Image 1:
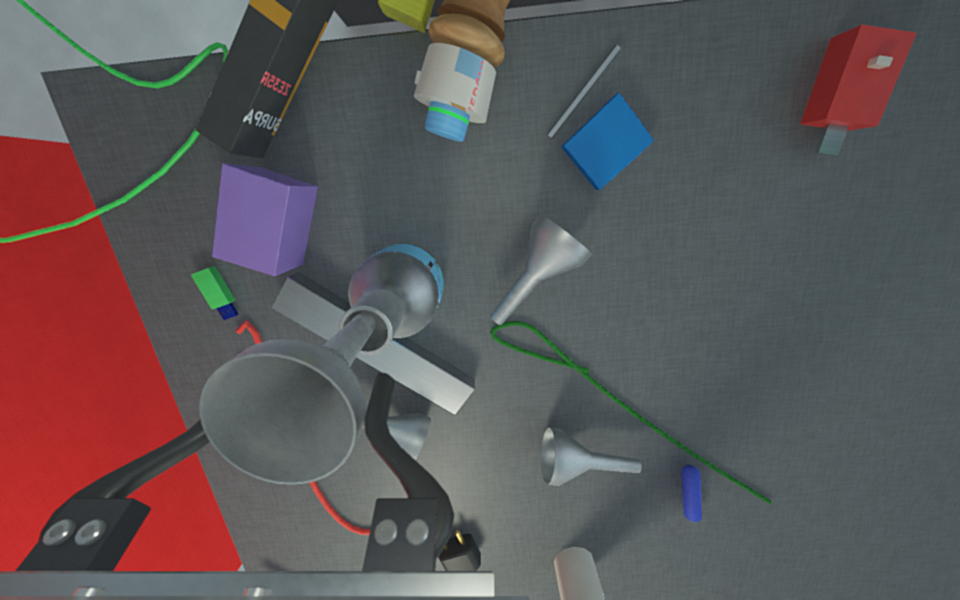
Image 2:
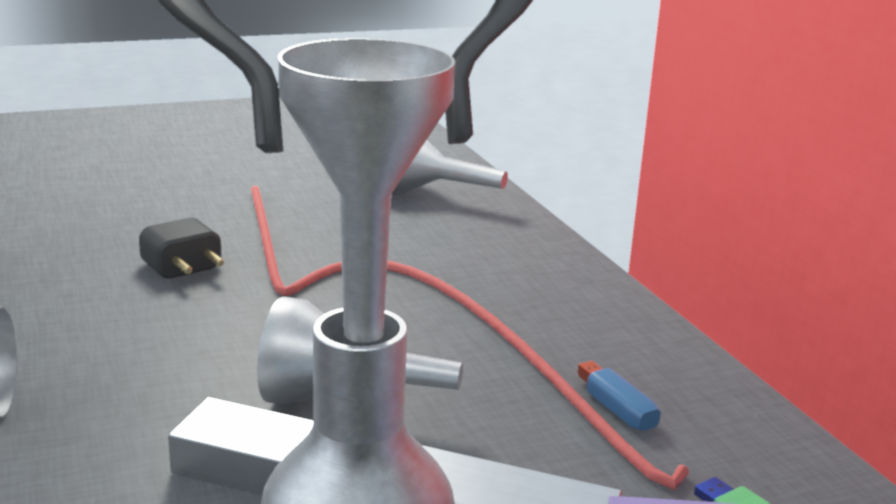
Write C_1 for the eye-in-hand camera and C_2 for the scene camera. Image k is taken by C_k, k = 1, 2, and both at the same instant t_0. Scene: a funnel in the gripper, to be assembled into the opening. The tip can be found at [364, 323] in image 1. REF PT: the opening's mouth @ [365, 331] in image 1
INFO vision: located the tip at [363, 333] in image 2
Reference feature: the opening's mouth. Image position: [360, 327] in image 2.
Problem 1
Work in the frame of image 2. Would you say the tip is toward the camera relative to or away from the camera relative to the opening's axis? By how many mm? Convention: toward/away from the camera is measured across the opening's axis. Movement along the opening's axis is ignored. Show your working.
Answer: Image 2: tip at [363, 333], opening at [360, 327]
Image 1: tip at [364, 323], opening at [365, 331]
Let g be the gap along the axis, d the offset away from image 2's camera, and s the offset to the right in image 2
s ≈ 1.1 mm
In image 2 it looks -1.9 mm out along the axis: 0.89 g + 0.46 d = -1.9
In image 1 it looks -2.8 mm out along the axis: 0.48 g + 0.78 d + 0.41 s = -2.8
Solving: g = 0.0 mm, d = -4.2 mm
So: toward, 4.2 mm
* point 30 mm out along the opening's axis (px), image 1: [345, 356]
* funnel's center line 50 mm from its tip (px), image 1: [325, 369]
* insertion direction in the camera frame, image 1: [0.00, -0.30, 0.95]
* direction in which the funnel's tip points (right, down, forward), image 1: [0.00, -0.30, 0.95]
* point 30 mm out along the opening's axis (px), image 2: [361, 236]
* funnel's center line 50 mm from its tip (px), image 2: [365, 176]
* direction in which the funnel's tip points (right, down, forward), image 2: [-0.04, 0.92, 0.40]
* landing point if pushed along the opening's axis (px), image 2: [363, 333]
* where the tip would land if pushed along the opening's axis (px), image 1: [364, 323]
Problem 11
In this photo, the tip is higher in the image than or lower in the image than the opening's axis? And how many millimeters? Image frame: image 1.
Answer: higher, 4.5 mm
